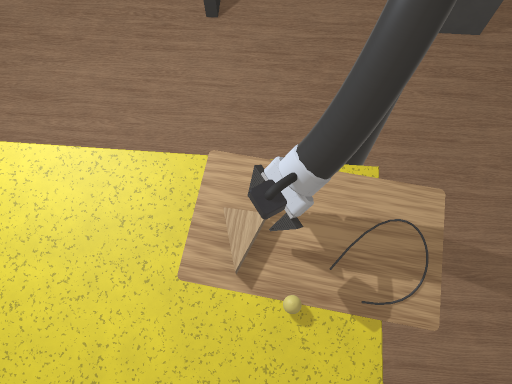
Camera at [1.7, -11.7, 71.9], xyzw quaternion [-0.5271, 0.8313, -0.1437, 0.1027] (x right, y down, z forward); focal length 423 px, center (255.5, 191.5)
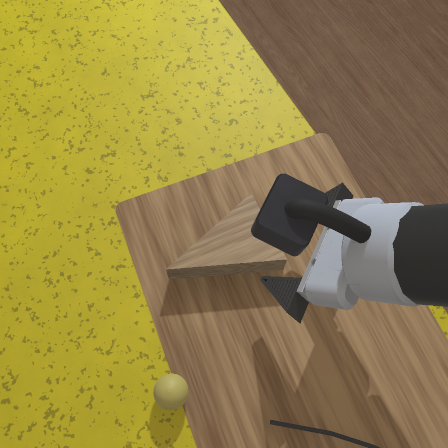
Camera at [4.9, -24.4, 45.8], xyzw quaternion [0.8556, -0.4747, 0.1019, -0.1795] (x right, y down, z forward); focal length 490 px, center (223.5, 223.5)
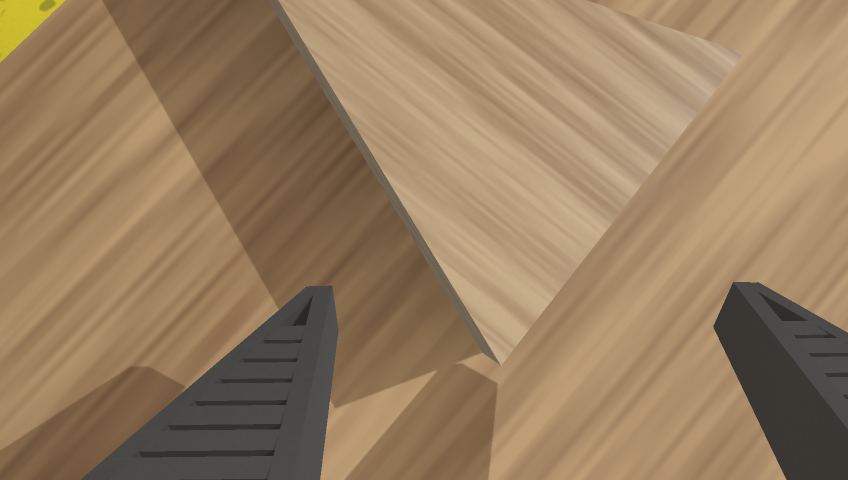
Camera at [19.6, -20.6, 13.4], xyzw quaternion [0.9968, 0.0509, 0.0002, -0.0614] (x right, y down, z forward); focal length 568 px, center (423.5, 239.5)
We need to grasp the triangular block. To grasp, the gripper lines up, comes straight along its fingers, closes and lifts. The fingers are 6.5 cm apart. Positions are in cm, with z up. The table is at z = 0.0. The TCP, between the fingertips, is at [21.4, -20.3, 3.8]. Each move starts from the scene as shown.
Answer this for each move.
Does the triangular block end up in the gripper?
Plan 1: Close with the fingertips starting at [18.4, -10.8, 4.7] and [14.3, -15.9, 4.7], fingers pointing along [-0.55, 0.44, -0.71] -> No
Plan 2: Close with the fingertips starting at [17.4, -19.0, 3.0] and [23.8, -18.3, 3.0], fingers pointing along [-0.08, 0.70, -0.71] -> No
